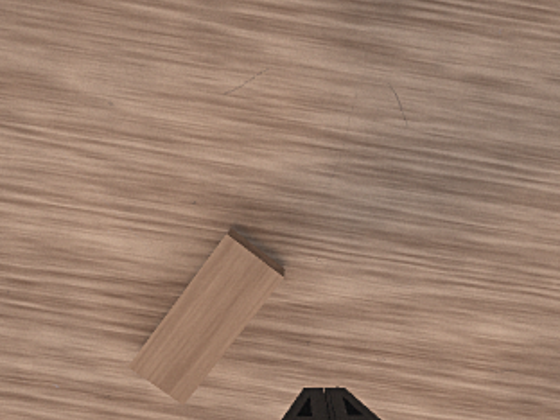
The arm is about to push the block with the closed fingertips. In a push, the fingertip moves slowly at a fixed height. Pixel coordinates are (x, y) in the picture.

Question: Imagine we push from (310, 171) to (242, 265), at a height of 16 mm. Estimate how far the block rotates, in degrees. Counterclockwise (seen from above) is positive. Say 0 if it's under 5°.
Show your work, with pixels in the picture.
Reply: In the picture, it goes mostly down.
The center of mass is at (207, 316).
The push's line passes through the center of mass.
Pushing down, through the center of mass, slides it with almost no turn.
Answer: 0
